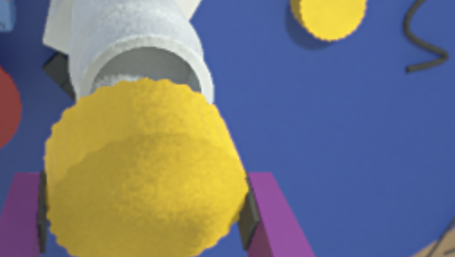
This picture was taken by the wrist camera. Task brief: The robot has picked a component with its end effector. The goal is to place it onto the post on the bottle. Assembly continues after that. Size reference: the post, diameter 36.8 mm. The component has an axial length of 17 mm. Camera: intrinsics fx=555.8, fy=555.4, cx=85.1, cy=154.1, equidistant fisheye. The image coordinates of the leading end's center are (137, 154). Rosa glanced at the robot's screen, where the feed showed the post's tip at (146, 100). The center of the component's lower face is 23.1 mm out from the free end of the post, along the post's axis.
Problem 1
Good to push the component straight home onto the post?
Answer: No. Swing the component's tail end 13° toward the viewer, pivoting on its leading end. Shift the component 5.0 mm to the right and 2.1 mm toward the viewer. Then push it straight on.
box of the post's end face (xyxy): [79, 37, 210, 158]
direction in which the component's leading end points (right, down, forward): [-0.08, -0.66, 0.74]
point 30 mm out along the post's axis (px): (160, 157)
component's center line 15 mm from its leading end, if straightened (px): (143, 190)
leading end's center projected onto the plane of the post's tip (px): (129, 111)
